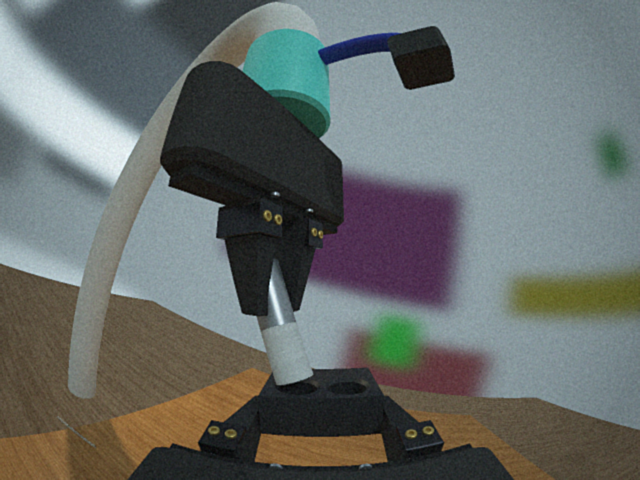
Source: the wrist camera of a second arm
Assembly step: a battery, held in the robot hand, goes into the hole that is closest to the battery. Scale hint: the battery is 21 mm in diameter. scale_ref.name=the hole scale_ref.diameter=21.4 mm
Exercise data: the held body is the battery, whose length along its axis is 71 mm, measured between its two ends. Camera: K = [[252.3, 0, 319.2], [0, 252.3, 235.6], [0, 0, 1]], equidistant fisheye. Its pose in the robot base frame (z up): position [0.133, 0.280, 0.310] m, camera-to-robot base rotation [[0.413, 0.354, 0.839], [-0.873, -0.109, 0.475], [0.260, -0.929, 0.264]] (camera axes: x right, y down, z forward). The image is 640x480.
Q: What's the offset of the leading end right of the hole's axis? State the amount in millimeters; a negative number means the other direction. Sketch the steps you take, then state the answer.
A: Leading end at [295, 380], hole at [297, 385]
Gap along the axis ≈ 4.3 mm
Pushed straight in, it lands at [295, 387]
Its miss has a component of 2.4 px left
Scale that way ≈ 1.82 px/mm
Offset = 2.4 / 1.82 = 1.3 mm
Answer: -1.3
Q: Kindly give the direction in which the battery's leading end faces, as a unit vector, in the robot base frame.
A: [0.11, -0.55, -0.83]
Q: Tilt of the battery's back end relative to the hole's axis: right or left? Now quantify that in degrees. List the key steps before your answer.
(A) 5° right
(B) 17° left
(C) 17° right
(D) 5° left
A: Leading end at [295, 380]
50 mm back along its center line: [269, 296]
If it were straight, that would be at [294, 291]
The difference has a component of 25.7 px left
At about 1.8 px/mm, that's 25.7 / 1.8 = 14.3 mm
Its back end leans asin(14.3 / 50) = 17° that way, so its leading end points right
Answer: B
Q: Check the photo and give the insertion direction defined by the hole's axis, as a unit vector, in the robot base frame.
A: [0.19, -0.20, -0.96]
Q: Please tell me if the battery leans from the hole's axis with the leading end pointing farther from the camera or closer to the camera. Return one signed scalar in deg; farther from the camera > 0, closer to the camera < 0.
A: -15
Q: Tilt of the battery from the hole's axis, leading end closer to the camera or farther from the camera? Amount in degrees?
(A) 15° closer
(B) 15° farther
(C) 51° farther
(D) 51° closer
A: A
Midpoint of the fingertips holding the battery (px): [272, 313]
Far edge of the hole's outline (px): [297, 379]
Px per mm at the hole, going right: 1.8
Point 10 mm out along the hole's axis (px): [297, 369]
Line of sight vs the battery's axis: 83°
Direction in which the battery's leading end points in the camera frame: [0.31, 0.87, -0.39]
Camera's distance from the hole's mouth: 14.8 cm
